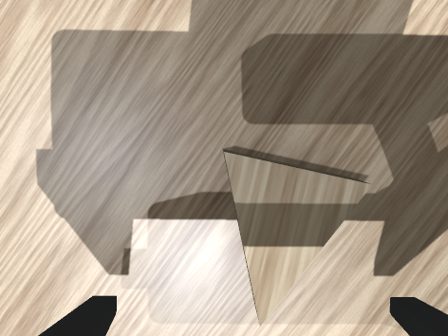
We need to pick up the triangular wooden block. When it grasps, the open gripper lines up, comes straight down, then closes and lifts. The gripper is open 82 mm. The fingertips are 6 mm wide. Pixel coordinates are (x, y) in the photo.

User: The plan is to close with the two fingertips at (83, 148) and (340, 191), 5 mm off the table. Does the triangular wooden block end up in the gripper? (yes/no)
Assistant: no
